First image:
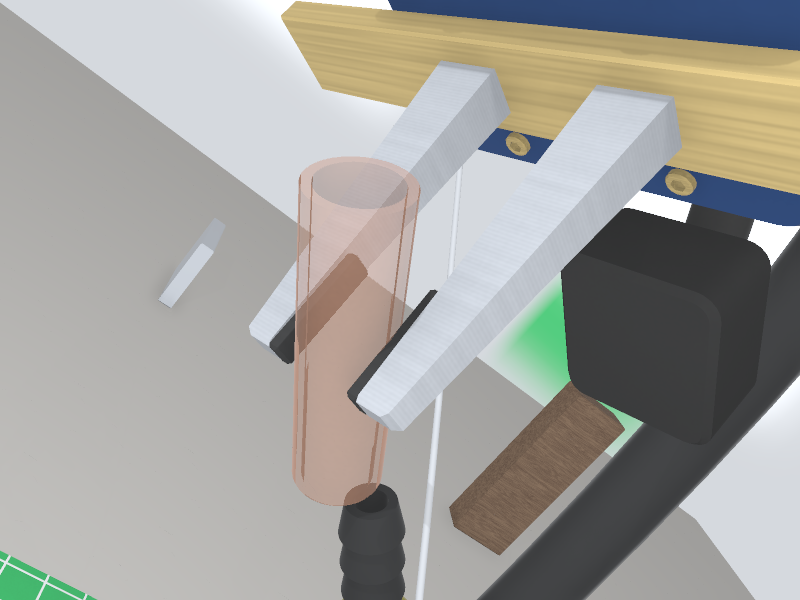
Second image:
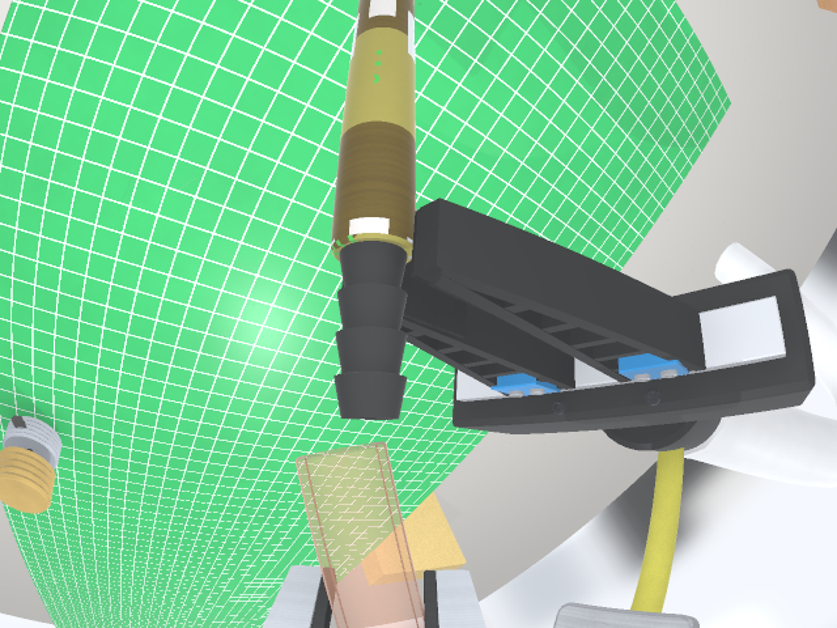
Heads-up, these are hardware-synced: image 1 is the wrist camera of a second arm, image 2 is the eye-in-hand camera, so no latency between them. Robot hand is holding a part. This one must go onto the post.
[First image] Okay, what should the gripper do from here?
Tilt the part's back end 5 degrees left and 11 degrees to the far side, pivoting on its leading end. Move the part 5 mm right and 2 mm to the near side. Then guide it straight on.
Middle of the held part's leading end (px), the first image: [337, 469]
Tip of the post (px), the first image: [371, 500]
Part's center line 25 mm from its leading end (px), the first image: [346, 354]
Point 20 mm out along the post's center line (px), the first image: [368, 399]
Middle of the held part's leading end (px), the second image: [340, 450]
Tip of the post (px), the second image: [369, 418]
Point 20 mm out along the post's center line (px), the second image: [370, 547]
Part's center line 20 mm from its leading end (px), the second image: [367, 567]
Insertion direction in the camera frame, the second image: [0.00, -0.97, 0.26]
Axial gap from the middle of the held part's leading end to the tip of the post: 5 mm
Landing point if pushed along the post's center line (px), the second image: [340, 418]
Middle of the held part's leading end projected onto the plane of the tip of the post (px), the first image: [338, 493]

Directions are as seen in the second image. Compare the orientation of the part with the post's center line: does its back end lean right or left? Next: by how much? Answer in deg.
12 degrees right
